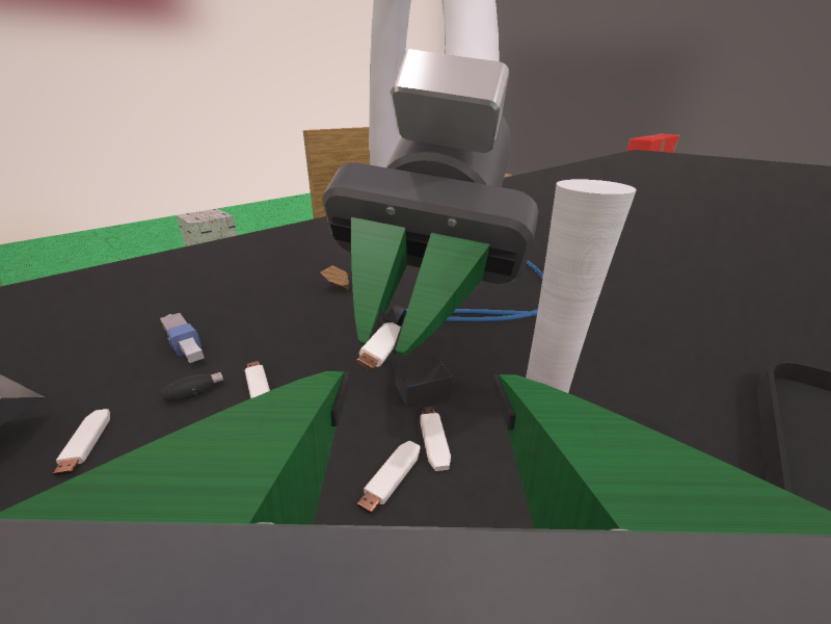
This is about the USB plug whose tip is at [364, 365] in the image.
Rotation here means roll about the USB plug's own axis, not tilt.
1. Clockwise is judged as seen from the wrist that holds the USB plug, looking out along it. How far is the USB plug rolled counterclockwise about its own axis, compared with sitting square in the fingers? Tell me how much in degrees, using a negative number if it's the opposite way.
+17
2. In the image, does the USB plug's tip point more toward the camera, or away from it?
Toward
